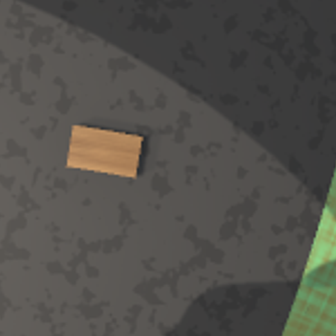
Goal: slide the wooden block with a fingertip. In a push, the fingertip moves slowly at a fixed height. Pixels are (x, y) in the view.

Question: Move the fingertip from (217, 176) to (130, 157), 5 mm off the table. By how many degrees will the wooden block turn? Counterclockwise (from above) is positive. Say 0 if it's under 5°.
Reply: 0
